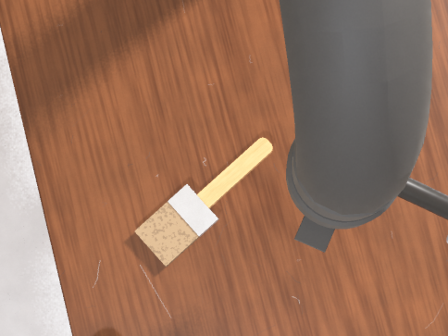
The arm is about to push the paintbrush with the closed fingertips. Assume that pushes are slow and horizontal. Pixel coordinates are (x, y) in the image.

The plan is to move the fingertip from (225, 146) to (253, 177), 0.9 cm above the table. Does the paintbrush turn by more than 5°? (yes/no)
yes
